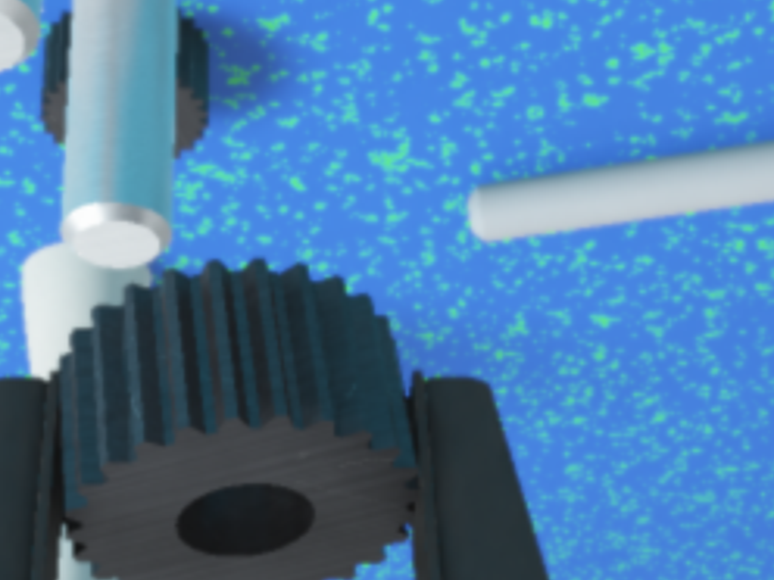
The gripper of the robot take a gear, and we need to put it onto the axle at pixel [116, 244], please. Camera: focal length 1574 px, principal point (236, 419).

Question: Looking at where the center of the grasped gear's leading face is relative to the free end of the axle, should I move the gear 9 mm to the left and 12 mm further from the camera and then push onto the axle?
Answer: No. Swing the gear's back end 5.0° to the left and 9.1° further from the camera, pivoting on its leading end. Then make that move, and guide it straight on.
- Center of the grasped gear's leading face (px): (227, 369)
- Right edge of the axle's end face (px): (159, 245)
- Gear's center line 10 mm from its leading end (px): (240, 481)
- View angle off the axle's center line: 57.5°
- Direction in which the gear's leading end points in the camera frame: [-0.10, -0.81, 0.57]
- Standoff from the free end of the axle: 18 mm
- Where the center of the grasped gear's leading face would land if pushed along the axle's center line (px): (227, 168)
